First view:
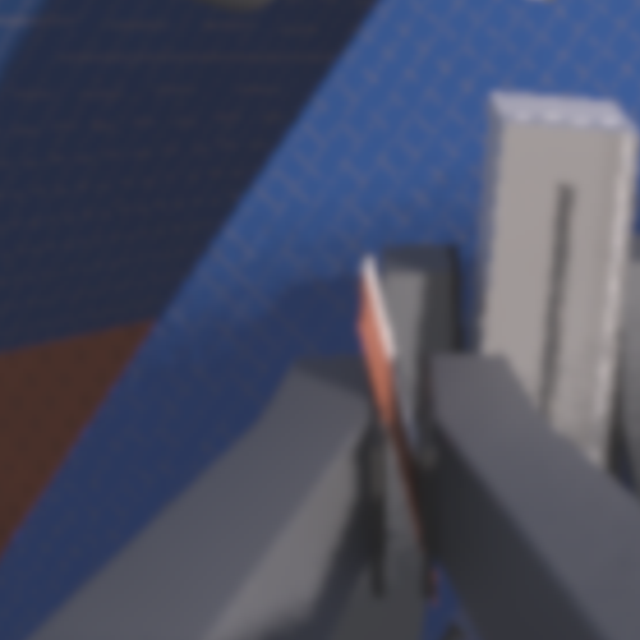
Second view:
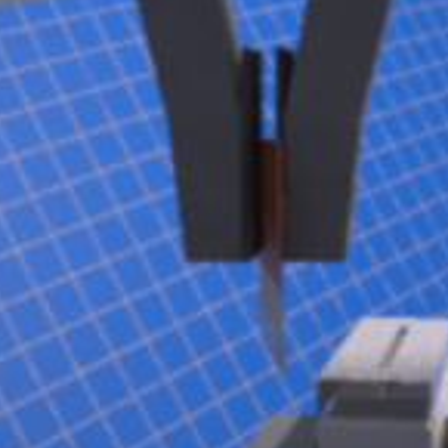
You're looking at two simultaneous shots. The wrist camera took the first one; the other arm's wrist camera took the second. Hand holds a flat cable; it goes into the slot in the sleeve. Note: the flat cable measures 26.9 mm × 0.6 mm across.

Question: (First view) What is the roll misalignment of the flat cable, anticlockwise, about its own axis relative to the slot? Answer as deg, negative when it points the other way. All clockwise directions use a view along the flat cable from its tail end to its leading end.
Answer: 18
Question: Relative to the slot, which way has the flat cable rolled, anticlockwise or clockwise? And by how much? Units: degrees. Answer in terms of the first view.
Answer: anticlockwise, 18°
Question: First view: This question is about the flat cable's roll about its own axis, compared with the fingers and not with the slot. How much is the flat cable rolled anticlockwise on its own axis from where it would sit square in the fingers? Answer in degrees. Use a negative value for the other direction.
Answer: 13
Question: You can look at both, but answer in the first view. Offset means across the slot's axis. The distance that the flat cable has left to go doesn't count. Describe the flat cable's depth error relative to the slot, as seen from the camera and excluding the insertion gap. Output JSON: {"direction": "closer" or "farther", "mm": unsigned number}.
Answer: {"direction": "farther", "mm": 2.7}
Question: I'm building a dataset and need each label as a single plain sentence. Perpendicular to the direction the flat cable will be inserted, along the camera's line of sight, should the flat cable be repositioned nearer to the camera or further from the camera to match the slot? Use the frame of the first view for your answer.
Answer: It should be repositioned nearer to the camera.
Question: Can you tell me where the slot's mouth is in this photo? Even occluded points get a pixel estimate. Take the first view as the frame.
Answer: (553, 321)
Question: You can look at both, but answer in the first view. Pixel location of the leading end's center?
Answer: (399, 375)
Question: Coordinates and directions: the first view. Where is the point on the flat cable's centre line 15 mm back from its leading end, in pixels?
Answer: (399, 420)
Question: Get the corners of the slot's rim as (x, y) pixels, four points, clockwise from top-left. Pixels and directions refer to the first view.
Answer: (559, 187), (574, 188), (547, 451), (533, 450)
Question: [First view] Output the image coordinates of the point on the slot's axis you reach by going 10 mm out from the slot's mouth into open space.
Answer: (563, 348)
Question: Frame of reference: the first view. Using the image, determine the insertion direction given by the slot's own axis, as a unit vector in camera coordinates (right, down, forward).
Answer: [0.01, -0.23, 0.97]
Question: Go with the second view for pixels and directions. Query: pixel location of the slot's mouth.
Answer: (393, 345)
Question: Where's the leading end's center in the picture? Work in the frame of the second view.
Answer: (271, 351)
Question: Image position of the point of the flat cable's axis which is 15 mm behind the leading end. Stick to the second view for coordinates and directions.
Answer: (270, 237)
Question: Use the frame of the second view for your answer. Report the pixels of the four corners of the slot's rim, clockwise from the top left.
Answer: (398, 326), (409, 326), (386, 368), (374, 368)
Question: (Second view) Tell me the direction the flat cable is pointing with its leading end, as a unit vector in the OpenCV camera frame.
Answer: [0.00, 0.97, 0.22]
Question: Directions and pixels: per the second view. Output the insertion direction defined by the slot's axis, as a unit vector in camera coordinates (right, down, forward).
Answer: [0.00, 0.97, 0.23]
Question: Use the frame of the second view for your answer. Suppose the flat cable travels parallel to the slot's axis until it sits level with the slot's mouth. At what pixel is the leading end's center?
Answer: (271, 352)
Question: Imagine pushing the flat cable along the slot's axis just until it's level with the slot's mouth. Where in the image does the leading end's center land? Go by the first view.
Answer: (399, 374)
